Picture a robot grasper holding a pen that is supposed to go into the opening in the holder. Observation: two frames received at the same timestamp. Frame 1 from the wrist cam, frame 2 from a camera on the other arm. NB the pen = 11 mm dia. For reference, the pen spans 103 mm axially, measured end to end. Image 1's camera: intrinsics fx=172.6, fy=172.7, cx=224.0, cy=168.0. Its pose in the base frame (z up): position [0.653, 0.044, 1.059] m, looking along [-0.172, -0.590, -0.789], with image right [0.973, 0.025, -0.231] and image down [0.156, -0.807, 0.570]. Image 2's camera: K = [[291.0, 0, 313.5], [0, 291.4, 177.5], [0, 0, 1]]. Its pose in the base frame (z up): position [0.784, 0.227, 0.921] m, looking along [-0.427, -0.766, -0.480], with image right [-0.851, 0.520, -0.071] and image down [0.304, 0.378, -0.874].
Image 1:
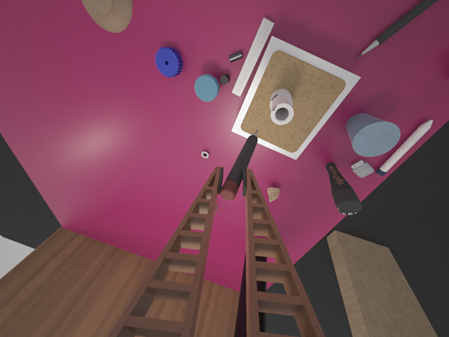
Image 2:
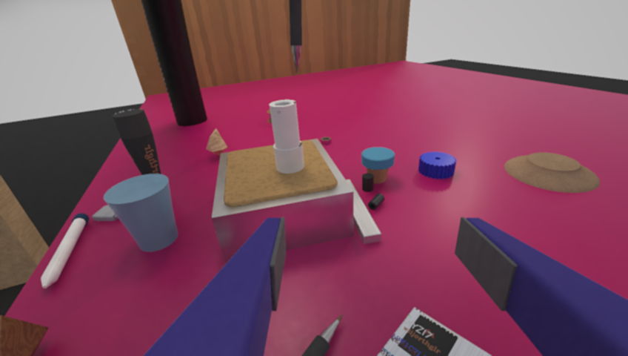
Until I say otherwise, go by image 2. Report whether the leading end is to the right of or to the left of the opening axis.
Right

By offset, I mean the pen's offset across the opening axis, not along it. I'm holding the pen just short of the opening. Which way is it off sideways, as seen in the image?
Right.

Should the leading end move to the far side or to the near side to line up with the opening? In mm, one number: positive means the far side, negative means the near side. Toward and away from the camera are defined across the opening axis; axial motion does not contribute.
-22

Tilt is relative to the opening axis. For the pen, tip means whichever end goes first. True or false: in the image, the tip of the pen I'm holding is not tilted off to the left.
False

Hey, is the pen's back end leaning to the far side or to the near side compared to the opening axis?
Far side
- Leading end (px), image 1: [257, 130]
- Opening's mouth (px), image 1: [282, 114]
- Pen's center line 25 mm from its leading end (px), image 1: [252, 140]
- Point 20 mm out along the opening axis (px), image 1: [282, 120]
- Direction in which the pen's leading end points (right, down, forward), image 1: [0.33, -0.58, 0.75]
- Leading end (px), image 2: [296, 72]
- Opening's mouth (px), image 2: [282, 103]
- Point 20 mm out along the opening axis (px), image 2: [279, 80]
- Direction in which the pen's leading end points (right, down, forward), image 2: [0.00, 0.91, 0.41]
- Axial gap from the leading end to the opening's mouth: 22 mm
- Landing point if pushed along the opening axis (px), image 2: [299, 96]
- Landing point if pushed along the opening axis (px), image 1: [258, 122]

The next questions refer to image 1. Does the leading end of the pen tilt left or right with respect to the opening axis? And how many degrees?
Right, 6°

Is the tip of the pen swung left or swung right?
It's swung right.
